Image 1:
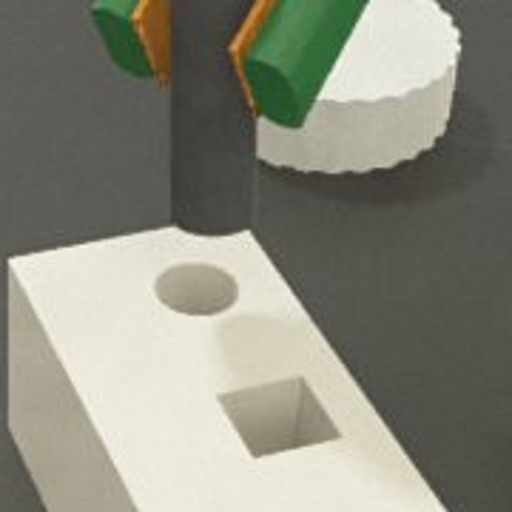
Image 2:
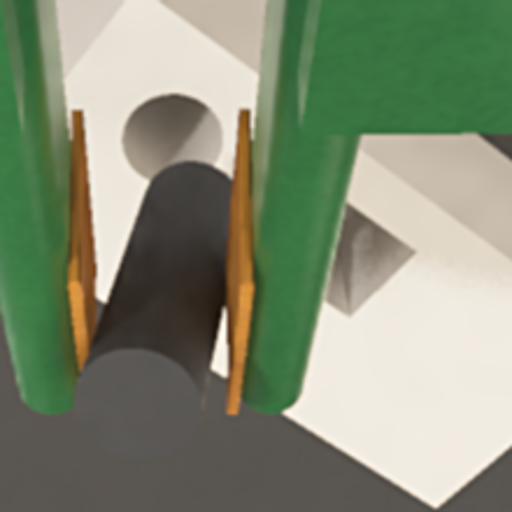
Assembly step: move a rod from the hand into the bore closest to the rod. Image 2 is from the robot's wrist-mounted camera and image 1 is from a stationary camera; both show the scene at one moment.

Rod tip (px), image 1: (213, 218)
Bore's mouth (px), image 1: (196, 288)
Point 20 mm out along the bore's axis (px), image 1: (207, 153)
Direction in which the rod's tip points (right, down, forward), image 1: [0.03, 0.90, 0.43]
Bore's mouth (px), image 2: (172, 140)
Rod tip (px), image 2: (193, 210)
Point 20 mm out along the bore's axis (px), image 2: (176, 250)
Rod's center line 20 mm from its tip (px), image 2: (165, 306)
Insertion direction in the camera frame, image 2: [0.00, -0.70, 0.72]
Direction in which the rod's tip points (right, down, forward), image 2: [0.15, -0.59, 0.80]
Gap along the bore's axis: 12 mm
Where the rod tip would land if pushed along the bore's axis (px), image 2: (190, 147)
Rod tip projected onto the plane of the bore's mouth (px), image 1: (206, 297)
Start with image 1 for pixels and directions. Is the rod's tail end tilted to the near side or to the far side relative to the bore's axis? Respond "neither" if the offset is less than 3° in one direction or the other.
Far side
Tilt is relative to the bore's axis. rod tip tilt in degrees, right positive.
4.0
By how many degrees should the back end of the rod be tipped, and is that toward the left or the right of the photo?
4.0°, toward the right.
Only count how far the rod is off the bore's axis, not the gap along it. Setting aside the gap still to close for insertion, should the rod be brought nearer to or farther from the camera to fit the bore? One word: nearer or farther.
farther
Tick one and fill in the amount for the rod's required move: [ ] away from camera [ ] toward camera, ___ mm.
Away from camera, 2 mm
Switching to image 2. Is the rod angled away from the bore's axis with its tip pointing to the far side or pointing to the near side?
Far side
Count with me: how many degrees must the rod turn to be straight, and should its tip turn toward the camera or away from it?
8.0 degrees, toward the camera.
